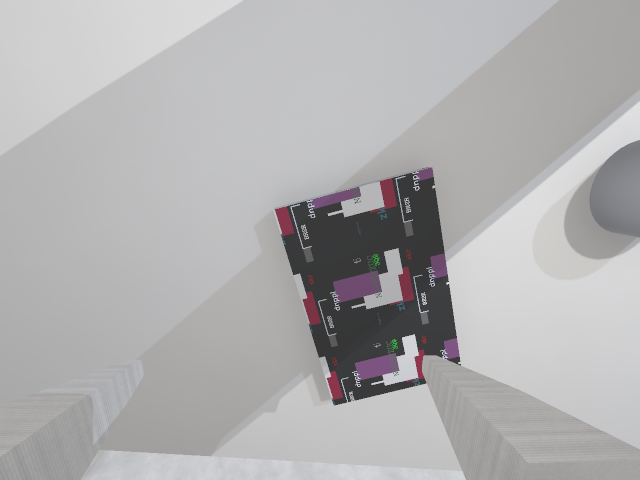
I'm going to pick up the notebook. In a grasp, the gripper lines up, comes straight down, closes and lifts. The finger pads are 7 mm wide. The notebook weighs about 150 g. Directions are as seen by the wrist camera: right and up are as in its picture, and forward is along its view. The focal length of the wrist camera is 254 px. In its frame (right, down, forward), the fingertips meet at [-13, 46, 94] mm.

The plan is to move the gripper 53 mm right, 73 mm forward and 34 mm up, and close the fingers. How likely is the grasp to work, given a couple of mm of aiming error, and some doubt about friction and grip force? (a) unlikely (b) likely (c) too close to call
a
